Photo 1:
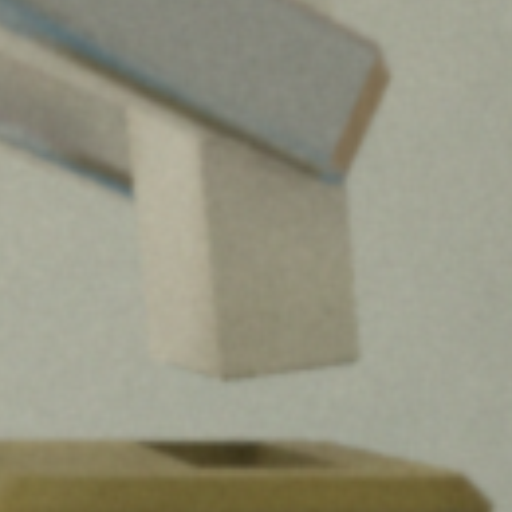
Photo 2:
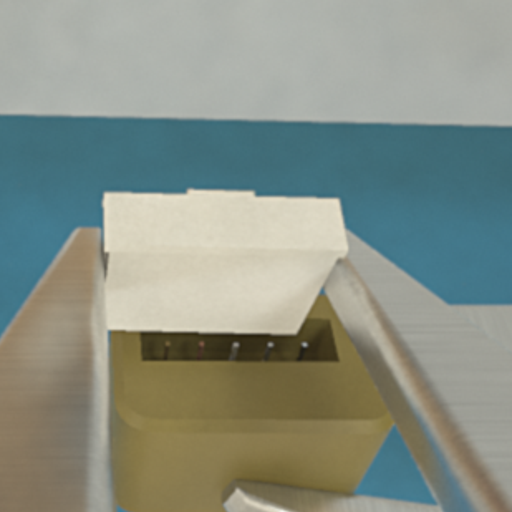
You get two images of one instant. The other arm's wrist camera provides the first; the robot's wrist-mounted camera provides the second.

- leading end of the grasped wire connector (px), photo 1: [244, 361]
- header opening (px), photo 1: [231, 453]
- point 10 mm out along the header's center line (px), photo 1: [237, 295]
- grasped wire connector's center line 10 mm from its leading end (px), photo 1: [230, 210]
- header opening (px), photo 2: [237, 339]
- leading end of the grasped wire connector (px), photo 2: [195, 310]
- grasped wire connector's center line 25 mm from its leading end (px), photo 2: [222, 226]
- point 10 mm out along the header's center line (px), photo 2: [246, 304]
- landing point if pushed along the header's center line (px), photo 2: [192, 330]
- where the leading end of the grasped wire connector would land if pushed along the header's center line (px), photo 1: [240, 447]
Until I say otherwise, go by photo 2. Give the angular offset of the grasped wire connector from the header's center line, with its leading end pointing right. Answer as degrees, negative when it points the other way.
-4
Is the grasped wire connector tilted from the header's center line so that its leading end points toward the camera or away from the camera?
away
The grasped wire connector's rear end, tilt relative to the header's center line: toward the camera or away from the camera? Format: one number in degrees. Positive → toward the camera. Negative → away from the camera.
7
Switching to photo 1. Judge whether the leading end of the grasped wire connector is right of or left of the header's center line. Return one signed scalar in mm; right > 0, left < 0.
0.6
